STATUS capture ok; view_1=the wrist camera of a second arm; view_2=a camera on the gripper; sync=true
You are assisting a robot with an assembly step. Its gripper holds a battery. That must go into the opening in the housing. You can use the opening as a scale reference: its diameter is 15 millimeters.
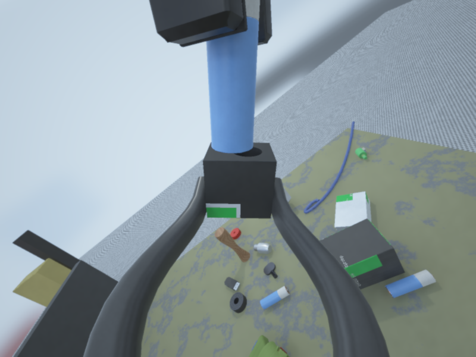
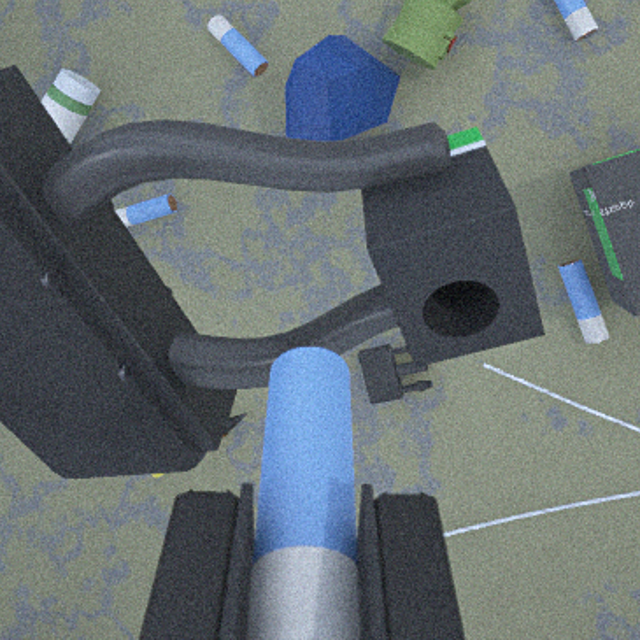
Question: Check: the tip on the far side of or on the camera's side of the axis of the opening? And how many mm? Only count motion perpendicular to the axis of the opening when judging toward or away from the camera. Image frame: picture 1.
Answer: camera's side, 28.9 mm
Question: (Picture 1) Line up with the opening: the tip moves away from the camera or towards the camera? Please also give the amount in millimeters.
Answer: away, 28.9 mm
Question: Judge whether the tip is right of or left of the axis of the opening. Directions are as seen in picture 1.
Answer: left
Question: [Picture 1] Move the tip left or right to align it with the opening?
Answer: right
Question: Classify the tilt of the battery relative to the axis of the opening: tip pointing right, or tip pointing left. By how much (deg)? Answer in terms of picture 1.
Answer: 0 deg
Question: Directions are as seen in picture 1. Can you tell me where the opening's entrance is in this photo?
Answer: [247, 151]
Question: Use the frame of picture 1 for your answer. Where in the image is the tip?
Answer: [232, 146]
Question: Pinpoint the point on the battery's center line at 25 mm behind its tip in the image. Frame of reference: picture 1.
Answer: [232, 64]
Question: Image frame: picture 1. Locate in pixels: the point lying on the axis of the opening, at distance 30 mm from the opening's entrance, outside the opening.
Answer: [249, 85]
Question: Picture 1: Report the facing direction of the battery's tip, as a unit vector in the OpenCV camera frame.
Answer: [-0.01, 0.88, 0.47]
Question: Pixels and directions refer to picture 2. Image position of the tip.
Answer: [310, 373]
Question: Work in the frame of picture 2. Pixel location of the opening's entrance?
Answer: [460, 309]
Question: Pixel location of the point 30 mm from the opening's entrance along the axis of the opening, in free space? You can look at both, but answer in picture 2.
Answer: [497, 443]
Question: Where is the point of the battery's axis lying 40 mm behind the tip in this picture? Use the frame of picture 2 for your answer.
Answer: [304, 615]
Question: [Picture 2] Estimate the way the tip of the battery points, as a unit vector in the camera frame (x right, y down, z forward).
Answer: [-0.01, -0.56, 0.83]
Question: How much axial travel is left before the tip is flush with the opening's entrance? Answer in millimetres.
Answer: 12.1 mm
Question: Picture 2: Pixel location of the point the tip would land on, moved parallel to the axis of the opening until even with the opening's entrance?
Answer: [311, 325]
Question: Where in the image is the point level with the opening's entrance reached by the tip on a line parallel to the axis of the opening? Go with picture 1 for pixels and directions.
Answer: [232, 177]
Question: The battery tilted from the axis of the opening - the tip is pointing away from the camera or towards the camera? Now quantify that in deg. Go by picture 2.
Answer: 0 deg
